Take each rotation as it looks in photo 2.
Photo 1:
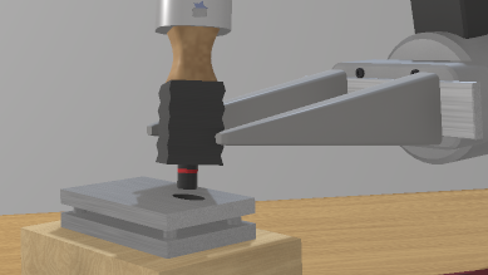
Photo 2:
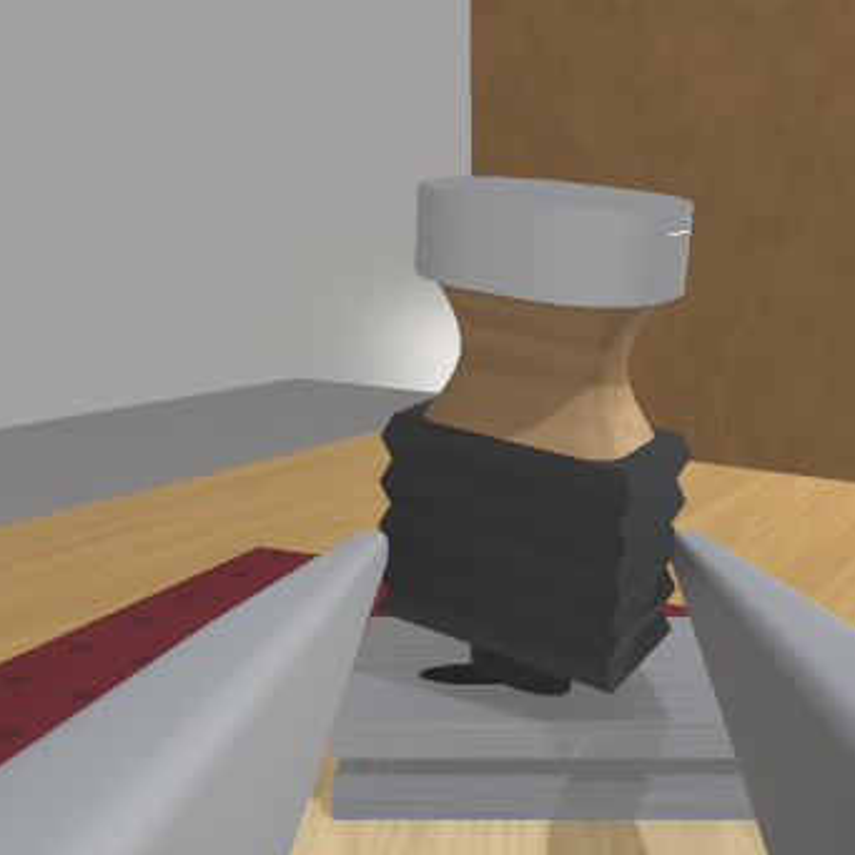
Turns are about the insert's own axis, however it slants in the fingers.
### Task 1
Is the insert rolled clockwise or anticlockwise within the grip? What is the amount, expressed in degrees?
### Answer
29° clockwise
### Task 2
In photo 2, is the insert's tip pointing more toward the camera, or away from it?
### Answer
away
